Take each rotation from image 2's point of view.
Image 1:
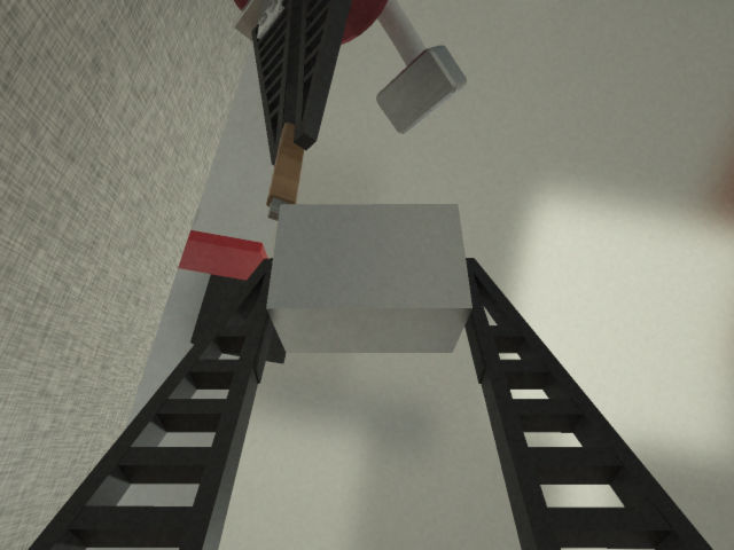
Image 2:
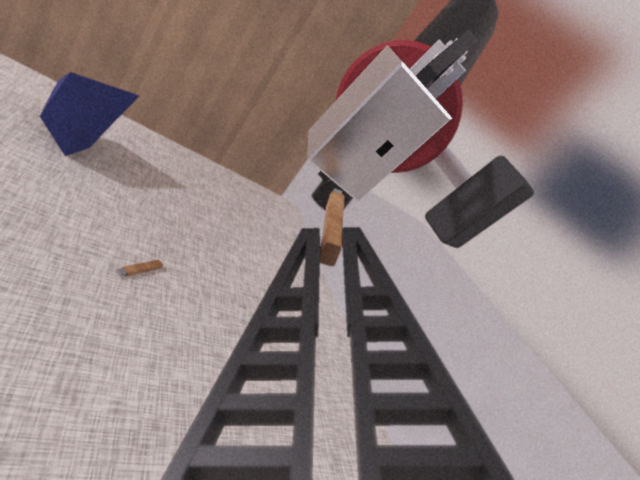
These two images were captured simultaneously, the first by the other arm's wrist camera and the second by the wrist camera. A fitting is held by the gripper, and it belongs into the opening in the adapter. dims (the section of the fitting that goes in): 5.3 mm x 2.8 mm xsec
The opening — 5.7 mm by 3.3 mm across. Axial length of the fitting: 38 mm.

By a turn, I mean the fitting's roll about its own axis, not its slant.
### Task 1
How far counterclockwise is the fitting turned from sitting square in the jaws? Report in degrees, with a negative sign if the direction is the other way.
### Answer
-18

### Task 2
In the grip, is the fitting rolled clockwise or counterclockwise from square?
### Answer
Clockwise
